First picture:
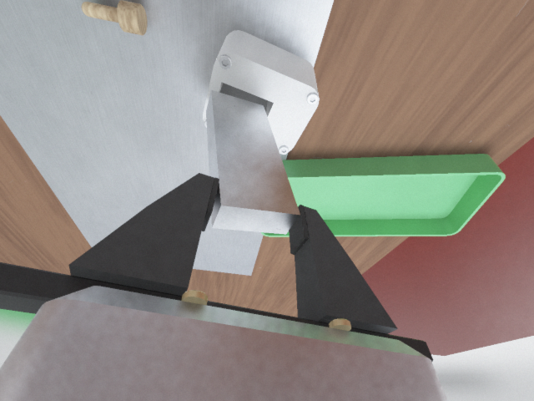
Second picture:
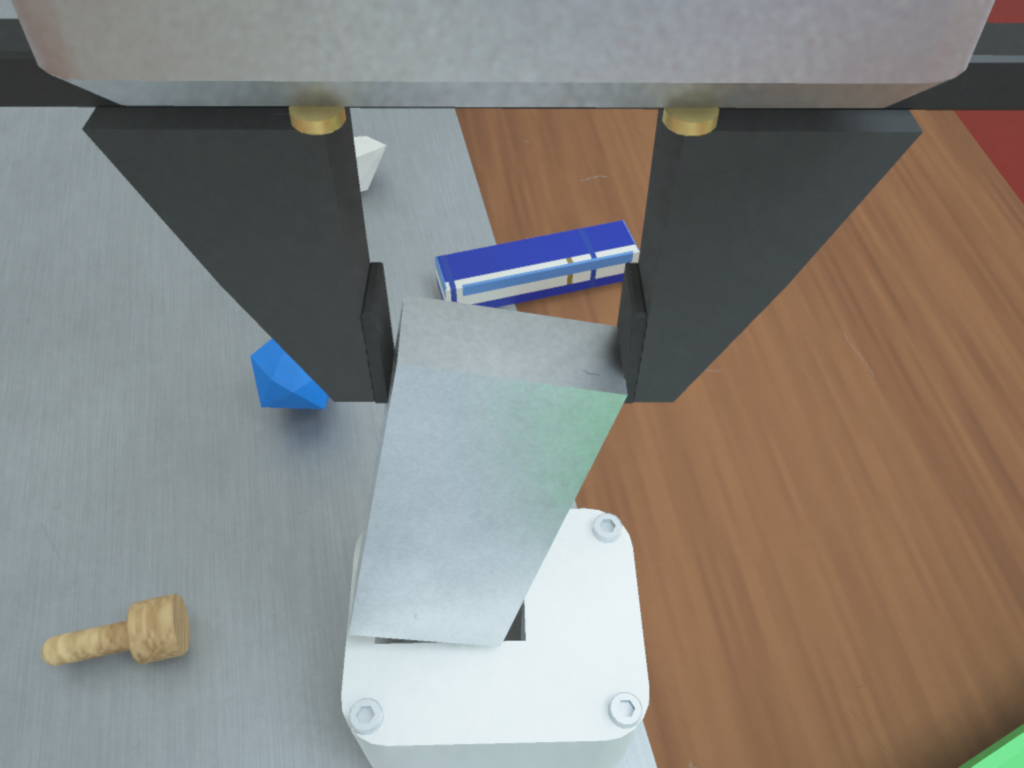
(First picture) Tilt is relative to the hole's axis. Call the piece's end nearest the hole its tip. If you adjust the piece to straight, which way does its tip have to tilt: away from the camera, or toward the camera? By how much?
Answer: Toward the camera, 3.7 degrees
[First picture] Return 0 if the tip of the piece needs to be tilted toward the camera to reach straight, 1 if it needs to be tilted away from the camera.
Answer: 0
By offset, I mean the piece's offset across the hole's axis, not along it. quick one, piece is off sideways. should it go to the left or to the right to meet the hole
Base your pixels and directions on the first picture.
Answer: to the right
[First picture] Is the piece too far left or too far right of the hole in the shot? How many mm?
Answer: Left, 4.8 mm
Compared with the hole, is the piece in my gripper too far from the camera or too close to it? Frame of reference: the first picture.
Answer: It's too far from the camera.
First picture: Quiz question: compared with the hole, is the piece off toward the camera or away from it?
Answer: Away from it
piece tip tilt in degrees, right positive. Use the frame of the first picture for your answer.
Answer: -12.5
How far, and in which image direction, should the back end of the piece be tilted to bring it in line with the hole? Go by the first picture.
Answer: 12.5° to the left
